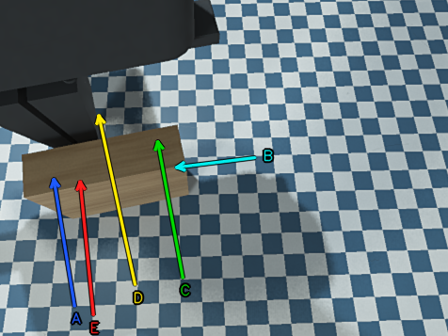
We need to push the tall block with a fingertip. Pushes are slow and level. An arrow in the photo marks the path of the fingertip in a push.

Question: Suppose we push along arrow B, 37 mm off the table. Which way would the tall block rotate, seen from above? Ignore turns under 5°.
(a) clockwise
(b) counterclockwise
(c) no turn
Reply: c
